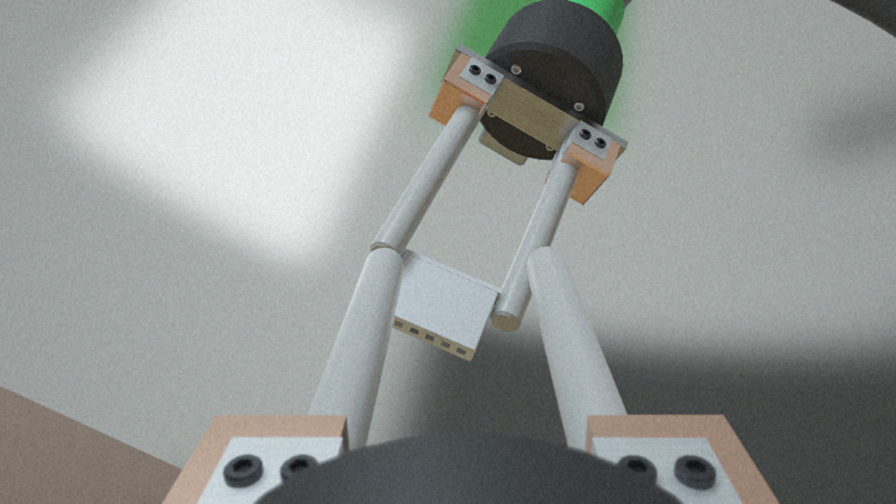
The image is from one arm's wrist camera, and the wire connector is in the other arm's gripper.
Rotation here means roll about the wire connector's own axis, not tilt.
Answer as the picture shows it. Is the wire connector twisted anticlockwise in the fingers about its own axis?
Yes
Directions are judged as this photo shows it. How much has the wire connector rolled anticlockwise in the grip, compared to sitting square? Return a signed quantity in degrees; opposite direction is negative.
+10.0
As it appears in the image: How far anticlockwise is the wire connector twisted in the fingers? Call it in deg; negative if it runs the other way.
+10.0
